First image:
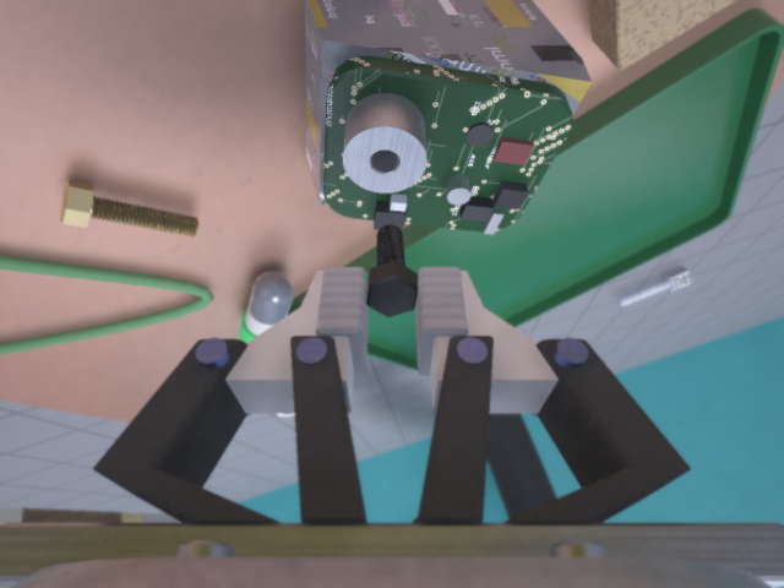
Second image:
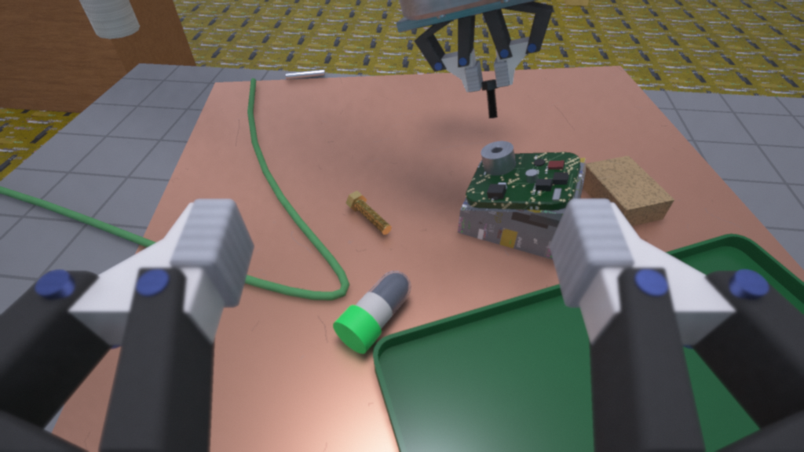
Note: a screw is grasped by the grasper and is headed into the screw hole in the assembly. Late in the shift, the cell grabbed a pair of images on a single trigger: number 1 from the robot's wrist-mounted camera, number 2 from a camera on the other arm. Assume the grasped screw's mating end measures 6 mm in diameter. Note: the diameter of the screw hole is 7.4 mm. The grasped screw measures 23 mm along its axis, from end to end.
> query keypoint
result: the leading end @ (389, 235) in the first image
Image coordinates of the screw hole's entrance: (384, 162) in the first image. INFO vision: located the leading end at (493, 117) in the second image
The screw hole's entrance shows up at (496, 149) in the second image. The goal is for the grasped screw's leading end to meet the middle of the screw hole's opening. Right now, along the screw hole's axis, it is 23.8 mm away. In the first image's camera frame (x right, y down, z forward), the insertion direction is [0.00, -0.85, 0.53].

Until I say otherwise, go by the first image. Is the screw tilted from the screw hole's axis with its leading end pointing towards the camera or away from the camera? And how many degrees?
away, 19°
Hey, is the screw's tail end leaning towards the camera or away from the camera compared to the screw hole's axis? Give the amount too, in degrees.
towards, 19°
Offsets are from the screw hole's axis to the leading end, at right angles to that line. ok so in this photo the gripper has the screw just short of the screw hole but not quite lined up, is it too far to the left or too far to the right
too far to the right
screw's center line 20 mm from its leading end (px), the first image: (392, 289)
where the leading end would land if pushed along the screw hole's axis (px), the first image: (390, 163)
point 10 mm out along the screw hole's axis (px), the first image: (384, 190)
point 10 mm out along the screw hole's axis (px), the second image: (494, 136)
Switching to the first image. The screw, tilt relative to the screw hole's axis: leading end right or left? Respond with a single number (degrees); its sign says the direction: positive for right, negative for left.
-1
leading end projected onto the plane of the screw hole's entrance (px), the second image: (498, 149)
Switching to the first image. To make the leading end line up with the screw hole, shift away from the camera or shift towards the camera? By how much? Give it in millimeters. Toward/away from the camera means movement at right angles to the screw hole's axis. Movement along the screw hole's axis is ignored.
0 mm
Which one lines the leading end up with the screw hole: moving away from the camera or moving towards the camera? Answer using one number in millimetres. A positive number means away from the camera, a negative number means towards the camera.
0
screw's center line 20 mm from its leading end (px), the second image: (490, 84)
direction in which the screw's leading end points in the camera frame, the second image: [0.17, 0.92, 0.36]
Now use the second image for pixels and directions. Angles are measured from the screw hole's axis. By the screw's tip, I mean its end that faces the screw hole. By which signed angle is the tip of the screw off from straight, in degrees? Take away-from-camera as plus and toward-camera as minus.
-18°
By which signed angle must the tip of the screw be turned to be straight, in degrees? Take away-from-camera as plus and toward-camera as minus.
+18°
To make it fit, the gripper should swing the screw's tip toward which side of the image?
Right
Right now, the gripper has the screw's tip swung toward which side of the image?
Left
